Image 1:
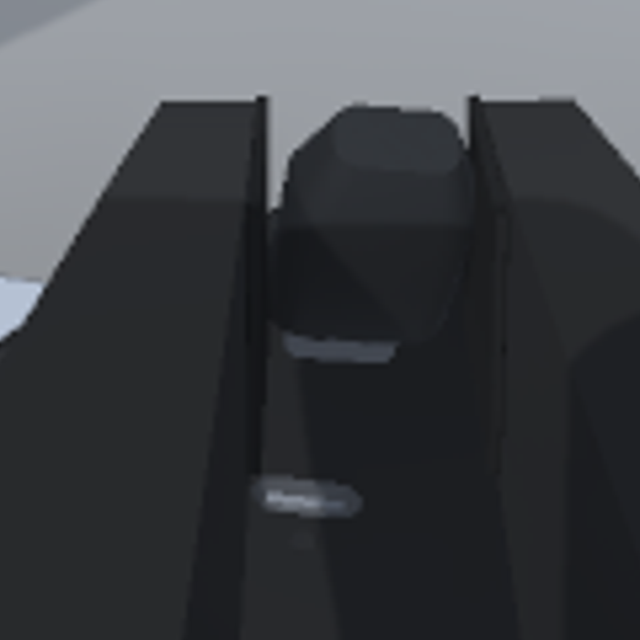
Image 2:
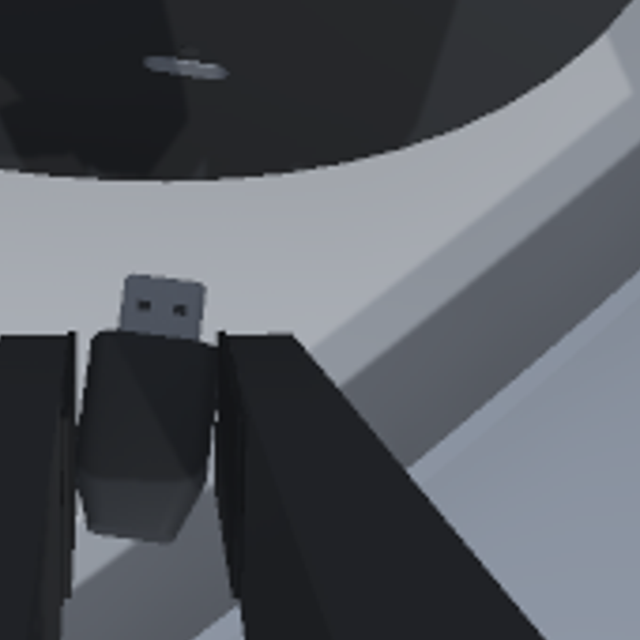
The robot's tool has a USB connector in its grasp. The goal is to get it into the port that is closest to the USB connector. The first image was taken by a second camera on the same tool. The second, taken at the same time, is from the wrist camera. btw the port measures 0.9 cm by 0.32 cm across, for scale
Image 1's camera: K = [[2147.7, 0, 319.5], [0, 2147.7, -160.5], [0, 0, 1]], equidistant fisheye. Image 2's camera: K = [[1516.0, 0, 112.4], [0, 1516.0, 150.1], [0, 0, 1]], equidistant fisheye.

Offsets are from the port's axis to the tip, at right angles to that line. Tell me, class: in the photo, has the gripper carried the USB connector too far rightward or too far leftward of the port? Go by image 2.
It has carried it too far rightward.
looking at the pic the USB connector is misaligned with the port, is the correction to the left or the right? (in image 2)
to the left
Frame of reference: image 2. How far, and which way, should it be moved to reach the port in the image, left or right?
0.9 mm left
